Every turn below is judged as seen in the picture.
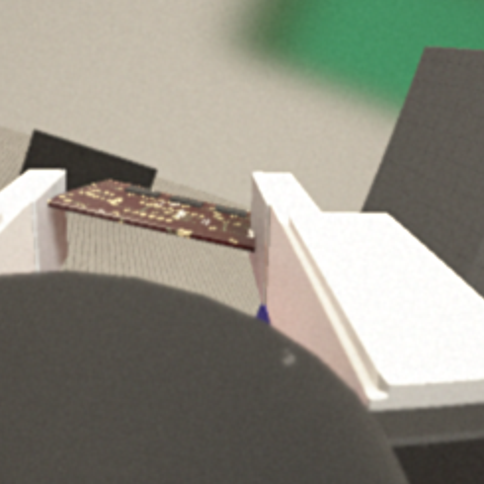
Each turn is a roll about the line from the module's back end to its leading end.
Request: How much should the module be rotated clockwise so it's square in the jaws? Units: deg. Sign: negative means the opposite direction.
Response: -11.0

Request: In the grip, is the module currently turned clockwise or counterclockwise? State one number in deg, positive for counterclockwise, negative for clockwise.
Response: -11.0
